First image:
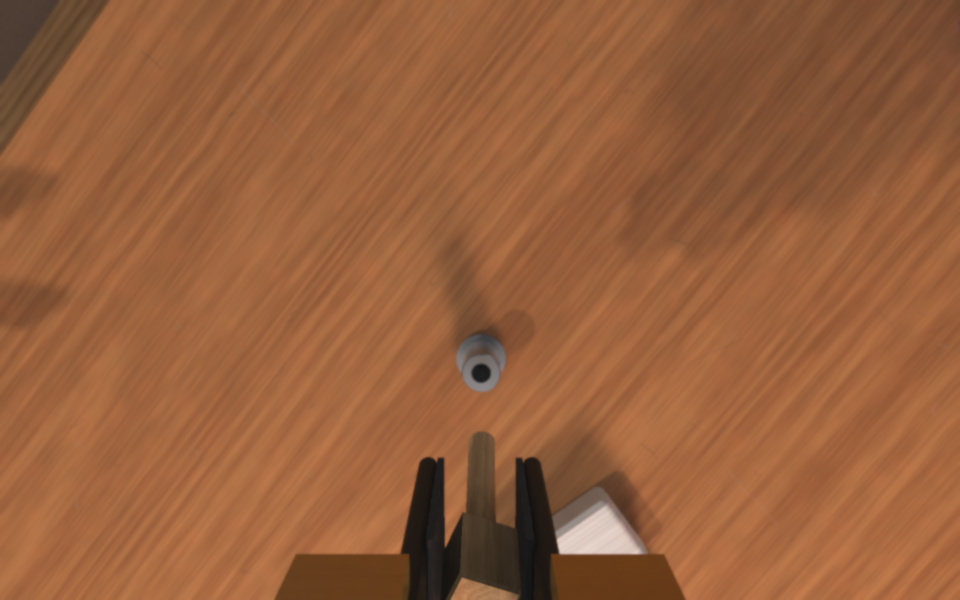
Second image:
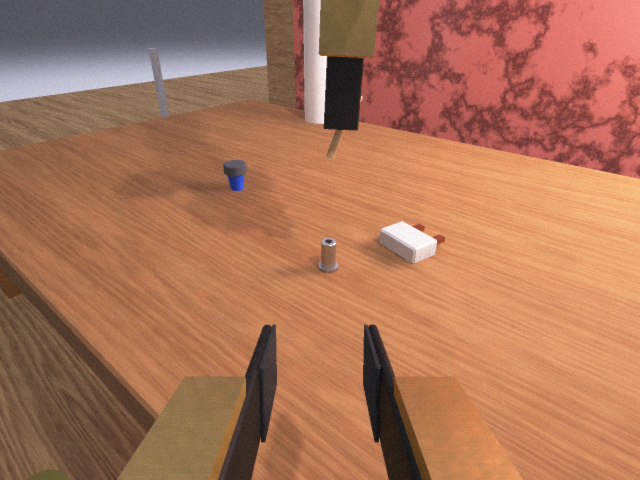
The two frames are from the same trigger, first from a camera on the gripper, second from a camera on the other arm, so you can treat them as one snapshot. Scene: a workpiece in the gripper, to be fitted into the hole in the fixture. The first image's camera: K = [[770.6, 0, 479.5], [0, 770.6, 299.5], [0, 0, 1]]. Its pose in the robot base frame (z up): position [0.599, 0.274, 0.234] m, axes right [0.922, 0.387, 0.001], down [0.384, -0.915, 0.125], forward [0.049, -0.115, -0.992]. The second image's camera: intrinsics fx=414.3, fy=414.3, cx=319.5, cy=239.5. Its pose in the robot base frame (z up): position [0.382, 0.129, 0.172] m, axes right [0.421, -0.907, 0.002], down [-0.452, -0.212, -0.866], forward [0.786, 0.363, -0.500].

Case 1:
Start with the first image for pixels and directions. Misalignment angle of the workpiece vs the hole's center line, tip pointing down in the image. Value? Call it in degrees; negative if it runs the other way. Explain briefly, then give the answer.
Tip at (481, 442)
30 mm back along its center line: (480, 552)
If it were straight, that would be at (482, 499)
The difference has a component of 56.2 px down in the image
At about 5.9 px/mm, that's 56.2 / 5.9 = 9.5 mm
Its tail end leans asin(9.5 / 30) = 18° that way, so its tip points up in the image
So: -18

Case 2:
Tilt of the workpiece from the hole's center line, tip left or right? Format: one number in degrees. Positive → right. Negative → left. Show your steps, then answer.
Tip at (481, 442)
30 mm back along its center line: (480, 552)
If it were straight, that would be at (482, 499)
The difference has a component of 2.2 px left
At about 6.17 px/mm, that's 2.2 / 6.17 = 0.4 mm
Its tail end leans asin(0.4 / 30) = 1° that way, so its tip points right
So: 1
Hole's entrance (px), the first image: (481, 373)
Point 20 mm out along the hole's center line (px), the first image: (481, 390)
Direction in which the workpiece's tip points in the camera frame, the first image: [0.01, -0.43, 0.90]
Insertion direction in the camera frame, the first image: [0.00, -0.12, 0.99]
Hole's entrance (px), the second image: (328, 241)
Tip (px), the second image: (330, 157)
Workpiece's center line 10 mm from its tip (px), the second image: (335, 142)
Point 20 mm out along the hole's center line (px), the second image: (329, 216)
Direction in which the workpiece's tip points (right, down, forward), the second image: [-0.32, 0.81, 0.49]
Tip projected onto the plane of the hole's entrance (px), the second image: (328, 241)
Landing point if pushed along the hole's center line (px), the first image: (481, 373)

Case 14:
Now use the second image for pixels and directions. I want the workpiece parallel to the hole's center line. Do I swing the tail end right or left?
Left

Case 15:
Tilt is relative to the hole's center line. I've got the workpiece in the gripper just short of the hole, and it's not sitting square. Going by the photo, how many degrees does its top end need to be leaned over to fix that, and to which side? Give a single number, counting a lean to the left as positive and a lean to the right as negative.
19°
